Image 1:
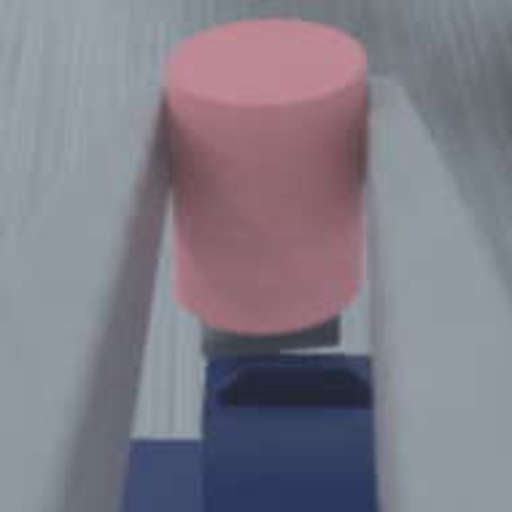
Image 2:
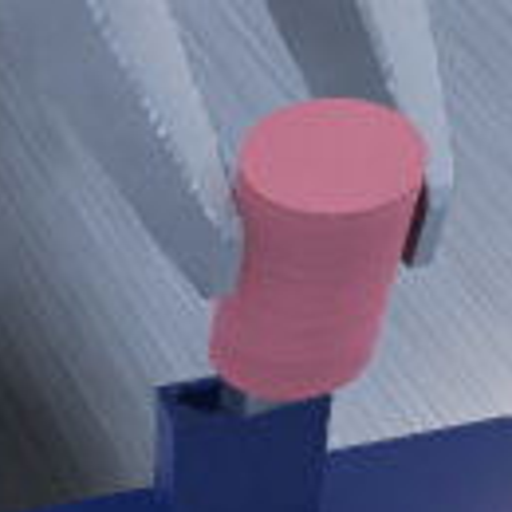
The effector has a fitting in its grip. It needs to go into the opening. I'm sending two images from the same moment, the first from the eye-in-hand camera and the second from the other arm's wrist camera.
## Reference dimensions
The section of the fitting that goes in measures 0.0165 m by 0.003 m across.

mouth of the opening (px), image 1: (298, 385)
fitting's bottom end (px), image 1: (270, 344)
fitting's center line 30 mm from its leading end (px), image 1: (267, 125)
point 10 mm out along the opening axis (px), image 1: (300, 327)
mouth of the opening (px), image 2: (243, 390)
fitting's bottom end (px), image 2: (279, 397)
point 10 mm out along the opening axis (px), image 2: (248, 326)
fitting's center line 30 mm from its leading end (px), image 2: (320, 214)
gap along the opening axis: 1.3 mm
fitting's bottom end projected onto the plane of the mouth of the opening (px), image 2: (279, 406)
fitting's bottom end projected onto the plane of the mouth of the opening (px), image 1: (270, 351)
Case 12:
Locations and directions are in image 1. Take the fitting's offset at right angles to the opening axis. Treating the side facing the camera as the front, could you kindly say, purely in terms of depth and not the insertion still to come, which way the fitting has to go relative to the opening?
Toward the front
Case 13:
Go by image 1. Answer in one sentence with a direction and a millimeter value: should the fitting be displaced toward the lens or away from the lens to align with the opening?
It should be displaced 4.4 mm toward the lens.
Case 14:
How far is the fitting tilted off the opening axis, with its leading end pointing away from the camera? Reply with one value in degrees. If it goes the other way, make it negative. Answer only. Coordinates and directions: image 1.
-11
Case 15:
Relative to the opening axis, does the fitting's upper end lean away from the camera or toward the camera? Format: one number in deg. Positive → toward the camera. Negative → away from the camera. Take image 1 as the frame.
-11
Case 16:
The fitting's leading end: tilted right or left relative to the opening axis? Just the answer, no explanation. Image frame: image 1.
right
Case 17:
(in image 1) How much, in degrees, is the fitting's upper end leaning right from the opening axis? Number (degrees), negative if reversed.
-2
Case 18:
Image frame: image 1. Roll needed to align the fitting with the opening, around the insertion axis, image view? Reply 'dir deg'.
cw 7
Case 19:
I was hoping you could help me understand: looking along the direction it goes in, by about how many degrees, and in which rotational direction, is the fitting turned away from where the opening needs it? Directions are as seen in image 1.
7° counterclockwise
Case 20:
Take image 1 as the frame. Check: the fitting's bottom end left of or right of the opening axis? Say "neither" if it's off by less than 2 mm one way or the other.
left
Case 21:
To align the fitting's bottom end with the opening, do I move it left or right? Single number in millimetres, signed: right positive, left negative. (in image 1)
3.5
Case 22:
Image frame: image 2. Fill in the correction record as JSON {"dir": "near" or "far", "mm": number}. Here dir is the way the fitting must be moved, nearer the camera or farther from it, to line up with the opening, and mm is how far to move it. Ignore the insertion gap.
{"dir": "far", "mm": 2.8}
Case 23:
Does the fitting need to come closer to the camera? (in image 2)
No.
